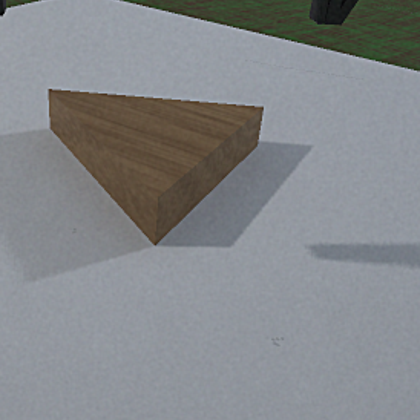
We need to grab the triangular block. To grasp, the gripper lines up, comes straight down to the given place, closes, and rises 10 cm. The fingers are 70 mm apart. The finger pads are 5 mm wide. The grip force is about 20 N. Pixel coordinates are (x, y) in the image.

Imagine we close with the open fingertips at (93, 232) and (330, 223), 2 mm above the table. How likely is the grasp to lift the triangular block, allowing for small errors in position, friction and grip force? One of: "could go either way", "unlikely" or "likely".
could go either way
